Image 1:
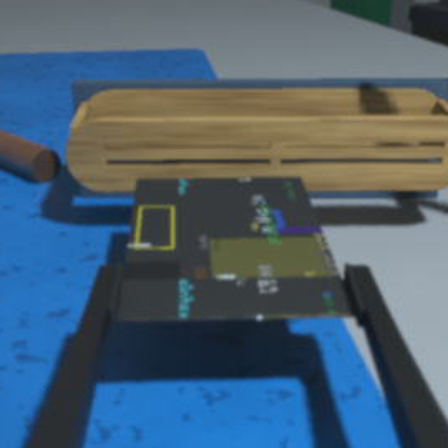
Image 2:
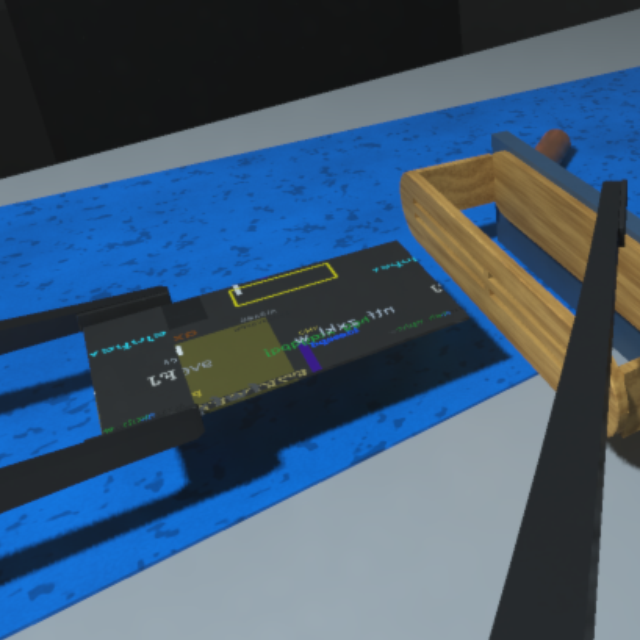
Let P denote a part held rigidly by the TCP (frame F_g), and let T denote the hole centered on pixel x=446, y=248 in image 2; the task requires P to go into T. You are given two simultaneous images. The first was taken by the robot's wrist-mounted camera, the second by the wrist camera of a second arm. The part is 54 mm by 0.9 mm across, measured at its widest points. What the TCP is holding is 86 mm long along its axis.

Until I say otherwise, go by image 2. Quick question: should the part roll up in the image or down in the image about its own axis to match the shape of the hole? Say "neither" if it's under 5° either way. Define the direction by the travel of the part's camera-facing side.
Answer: neither
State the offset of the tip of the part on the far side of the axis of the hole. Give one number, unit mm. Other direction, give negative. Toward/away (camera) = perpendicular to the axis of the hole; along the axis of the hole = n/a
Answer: -7.5
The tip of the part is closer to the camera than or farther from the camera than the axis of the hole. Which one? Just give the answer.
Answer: closer
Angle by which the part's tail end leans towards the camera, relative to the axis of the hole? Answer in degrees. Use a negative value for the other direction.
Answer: 1.1
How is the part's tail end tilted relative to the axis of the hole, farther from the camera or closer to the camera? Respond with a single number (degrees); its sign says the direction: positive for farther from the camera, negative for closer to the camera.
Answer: -1.1
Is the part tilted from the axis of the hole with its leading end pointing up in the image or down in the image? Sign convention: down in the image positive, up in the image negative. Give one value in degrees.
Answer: -0.7
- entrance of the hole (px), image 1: (188, 162)
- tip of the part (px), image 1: (218, 178)
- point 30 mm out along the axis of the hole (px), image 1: (187, 197)
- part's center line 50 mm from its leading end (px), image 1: (228, 247)
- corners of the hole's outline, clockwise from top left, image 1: (106, 160), (270, 159), (269, 165), (106, 166)
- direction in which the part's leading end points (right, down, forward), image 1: [-0.04, -0.48, 0.88]
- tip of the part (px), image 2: (430, 276)
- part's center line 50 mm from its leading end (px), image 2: (253, 332)
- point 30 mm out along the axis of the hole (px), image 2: (351, 275)
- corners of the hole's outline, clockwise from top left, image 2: (414, 212), (484, 283), (484, 290), (415, 218)
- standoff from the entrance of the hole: 9.5 mm
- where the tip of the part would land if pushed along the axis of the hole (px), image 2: (460, 267)
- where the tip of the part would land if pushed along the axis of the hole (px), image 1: (218, 168)
